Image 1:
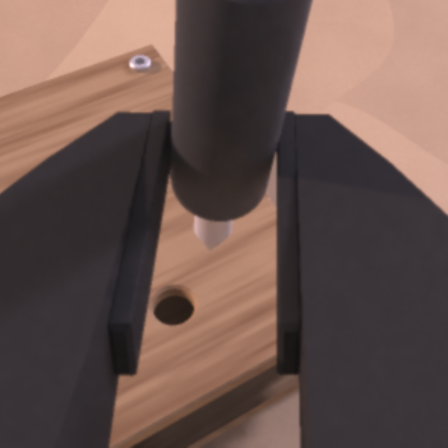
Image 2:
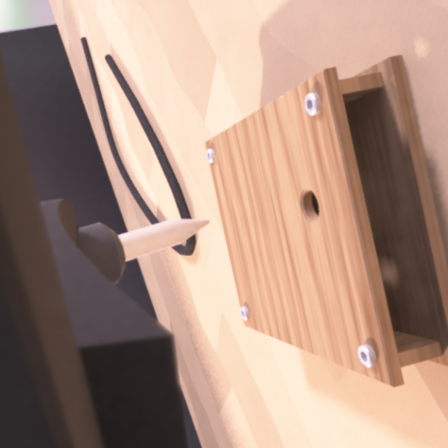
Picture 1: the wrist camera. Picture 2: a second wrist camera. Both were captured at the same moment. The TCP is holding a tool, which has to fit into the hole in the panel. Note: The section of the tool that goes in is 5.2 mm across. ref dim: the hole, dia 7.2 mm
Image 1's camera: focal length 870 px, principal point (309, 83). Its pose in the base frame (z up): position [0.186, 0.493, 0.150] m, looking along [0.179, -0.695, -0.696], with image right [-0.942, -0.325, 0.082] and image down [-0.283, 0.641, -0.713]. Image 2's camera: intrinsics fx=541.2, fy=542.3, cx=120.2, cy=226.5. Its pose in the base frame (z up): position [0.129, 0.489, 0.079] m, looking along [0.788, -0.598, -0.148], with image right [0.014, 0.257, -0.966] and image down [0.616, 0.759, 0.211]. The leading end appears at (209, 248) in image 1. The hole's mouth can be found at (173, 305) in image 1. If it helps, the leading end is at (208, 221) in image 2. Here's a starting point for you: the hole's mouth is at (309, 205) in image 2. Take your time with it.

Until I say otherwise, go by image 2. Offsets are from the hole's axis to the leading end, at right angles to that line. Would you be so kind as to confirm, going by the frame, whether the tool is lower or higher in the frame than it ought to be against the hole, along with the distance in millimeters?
Higher, 1 mm
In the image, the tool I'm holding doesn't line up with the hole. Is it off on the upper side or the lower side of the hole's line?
upper
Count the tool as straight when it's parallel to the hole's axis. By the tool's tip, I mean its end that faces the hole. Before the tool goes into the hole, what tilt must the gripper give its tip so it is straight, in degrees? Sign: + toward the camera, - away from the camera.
+13°
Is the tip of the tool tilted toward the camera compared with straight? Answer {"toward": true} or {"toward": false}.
{"toward": false}
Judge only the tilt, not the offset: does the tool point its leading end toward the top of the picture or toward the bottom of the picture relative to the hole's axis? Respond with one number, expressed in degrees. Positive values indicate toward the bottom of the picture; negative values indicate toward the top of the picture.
-4
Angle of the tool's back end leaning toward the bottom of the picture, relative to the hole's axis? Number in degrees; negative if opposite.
4
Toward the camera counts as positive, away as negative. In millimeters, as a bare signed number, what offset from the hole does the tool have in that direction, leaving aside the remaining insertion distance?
9
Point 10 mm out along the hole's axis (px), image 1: (172, 272)
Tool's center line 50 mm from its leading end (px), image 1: (236, 50)
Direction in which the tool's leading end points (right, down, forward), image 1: [-0.15, 0.54, 0.83]
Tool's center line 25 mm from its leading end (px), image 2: (97, 256)
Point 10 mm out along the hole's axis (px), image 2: (268, 214)
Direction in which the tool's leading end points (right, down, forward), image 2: [0.89, -0.26, 0.36]
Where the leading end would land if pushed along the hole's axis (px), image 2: (329, 194)
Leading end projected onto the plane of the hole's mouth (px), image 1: (209, 343)
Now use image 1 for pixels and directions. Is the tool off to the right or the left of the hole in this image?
The right
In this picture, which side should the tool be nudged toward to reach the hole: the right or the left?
It should be nudged toward the left.
